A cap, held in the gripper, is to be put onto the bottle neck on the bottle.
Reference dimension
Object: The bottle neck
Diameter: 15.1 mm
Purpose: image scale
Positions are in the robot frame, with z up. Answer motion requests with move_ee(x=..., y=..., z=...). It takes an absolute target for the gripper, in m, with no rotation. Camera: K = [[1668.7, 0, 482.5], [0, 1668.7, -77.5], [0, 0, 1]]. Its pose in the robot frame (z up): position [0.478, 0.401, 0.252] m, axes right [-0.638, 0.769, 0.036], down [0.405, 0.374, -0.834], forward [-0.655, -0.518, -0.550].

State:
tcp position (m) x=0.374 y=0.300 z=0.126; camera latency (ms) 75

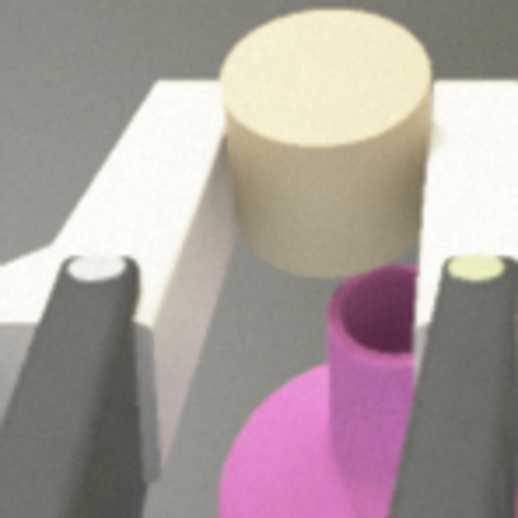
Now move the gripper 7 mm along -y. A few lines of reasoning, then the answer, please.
Now at x=0.374 y=0.300 z=0.126
Move by x=0.000 y=-0.007 z=0.000
x: 0.374 + 0.000 = 0.374
y: 0.300 - 0.007 = 0.293
z: 0.126 + 0.000 = 0.126
Answer: move_ee(x=0.374, y=0.293, z=0.126)
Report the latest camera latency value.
75 ms
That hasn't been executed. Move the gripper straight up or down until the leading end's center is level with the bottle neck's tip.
move_ee(x=0.374, y=0.300, z=0.116)
